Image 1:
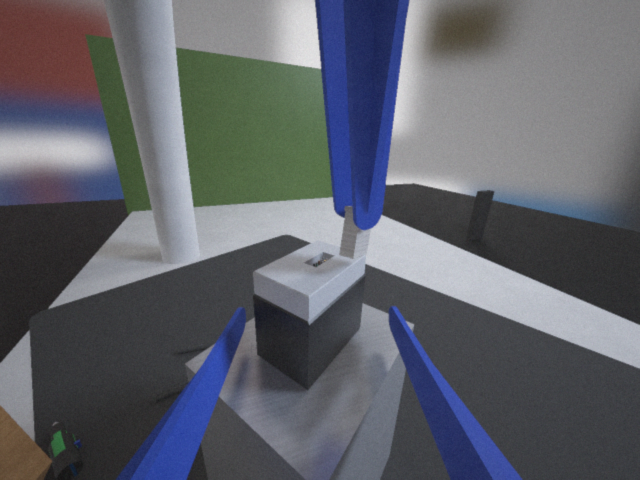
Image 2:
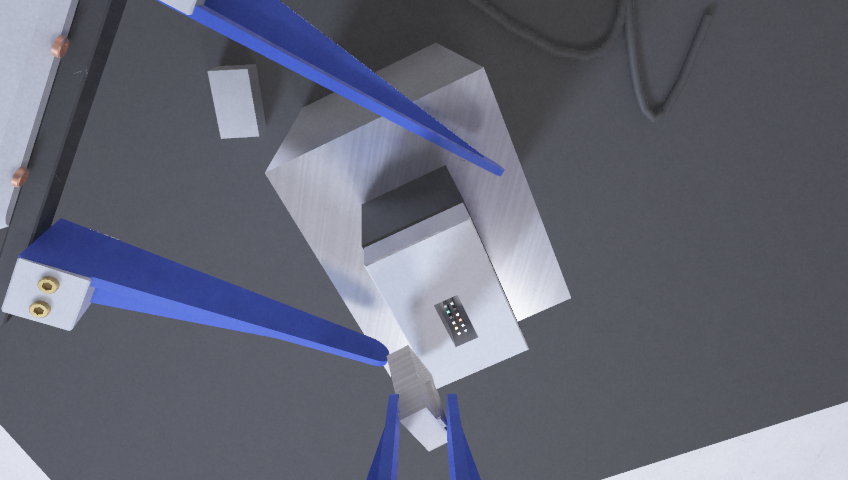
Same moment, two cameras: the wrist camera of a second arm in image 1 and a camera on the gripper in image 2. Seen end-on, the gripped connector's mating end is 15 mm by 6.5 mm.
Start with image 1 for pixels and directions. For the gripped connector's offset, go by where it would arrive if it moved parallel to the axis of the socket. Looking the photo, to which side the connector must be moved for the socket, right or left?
Left

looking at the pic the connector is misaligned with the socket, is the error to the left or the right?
to the right

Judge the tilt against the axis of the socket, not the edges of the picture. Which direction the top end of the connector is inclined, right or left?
It is inclined to the right.

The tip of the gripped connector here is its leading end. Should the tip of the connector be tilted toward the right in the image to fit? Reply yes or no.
yes

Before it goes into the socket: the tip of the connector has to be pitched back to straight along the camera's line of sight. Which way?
Away from the lens

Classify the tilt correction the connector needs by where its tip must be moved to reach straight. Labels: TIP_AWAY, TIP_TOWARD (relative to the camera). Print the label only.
TIP_AWAY

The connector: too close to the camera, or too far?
Too close
